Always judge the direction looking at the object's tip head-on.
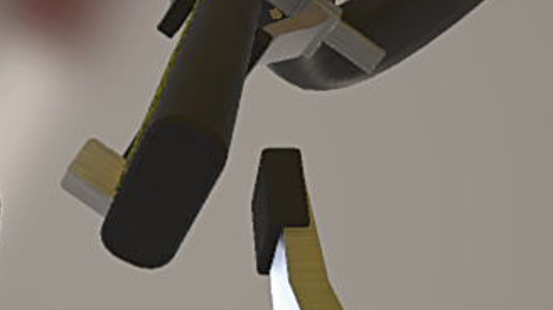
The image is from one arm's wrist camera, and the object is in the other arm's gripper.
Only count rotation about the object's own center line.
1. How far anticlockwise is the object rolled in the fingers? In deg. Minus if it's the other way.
8.0
